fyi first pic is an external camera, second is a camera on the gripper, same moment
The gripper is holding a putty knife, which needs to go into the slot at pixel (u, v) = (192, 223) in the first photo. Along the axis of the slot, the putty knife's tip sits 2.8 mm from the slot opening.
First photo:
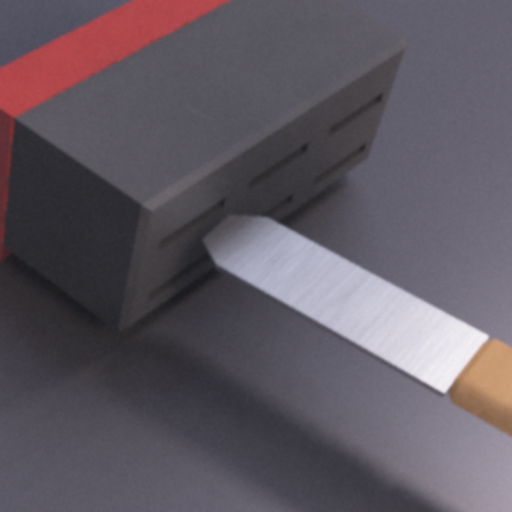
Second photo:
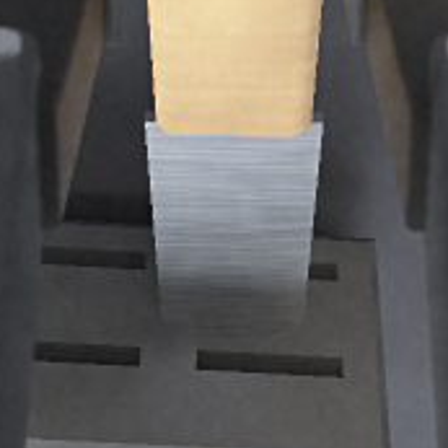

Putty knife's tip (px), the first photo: (215, 228)
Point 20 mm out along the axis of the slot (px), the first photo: (253, 264)
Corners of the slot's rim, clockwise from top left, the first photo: (159, 241), (226, 196), (223, 207), (157, 251)
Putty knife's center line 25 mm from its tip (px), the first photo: (297, 273)
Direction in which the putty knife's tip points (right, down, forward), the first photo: [-0.77, -0.49, 0.40]
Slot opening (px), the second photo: (270, 363)
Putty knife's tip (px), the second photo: (232, 335)
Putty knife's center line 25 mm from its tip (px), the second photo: (232, 271)
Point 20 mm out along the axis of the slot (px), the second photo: (286, 315)
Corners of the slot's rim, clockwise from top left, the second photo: (196, 349), (342, 357), (343, 377), (195, 369)
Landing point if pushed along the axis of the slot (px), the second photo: (230, 341)
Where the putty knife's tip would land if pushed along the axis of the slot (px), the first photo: (207, 222)
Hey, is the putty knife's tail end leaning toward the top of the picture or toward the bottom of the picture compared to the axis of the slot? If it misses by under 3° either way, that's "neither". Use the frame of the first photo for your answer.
Up
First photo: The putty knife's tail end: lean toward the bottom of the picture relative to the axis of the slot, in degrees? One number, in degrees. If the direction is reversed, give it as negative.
-5
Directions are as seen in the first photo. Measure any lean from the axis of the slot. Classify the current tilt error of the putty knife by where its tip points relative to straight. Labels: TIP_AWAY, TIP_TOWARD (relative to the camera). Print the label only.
TIP_TOWARD
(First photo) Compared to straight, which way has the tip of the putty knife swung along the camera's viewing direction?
Toward the camera
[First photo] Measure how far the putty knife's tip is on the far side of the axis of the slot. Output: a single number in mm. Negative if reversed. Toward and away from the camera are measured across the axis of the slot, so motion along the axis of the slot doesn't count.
7.7
